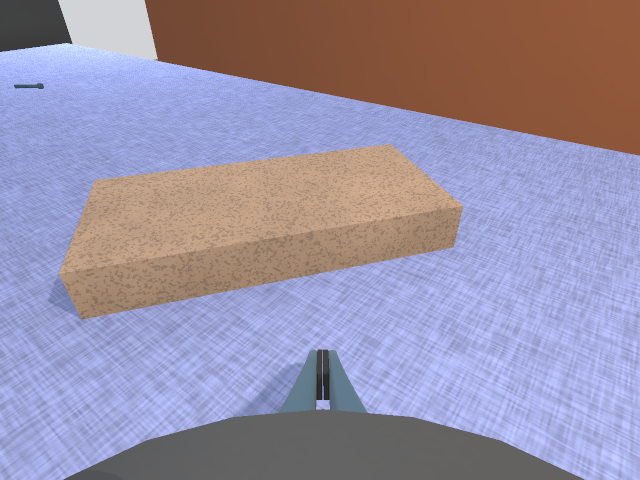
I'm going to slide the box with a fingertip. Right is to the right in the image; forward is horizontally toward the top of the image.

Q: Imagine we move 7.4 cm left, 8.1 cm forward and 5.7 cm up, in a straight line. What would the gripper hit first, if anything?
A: Nothing

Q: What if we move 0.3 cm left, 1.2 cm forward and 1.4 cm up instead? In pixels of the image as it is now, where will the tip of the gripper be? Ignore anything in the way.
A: (315, 313)

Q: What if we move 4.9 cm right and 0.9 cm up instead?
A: (451, 345)

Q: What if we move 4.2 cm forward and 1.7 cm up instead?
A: (322, 261)
